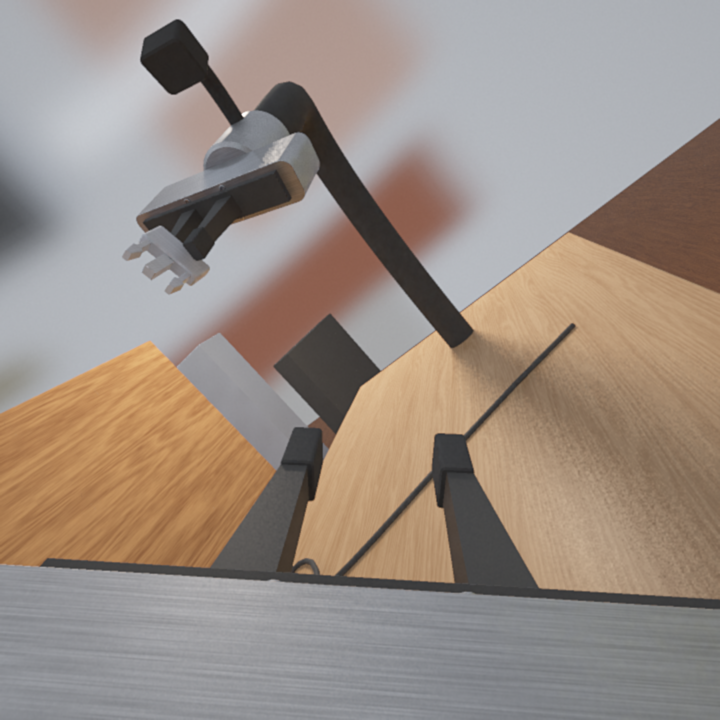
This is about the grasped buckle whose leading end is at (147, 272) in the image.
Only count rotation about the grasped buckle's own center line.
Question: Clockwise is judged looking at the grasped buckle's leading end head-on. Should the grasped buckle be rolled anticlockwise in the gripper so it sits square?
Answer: No
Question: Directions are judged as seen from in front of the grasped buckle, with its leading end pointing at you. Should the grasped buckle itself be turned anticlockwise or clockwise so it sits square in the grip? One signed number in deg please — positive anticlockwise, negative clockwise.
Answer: -29
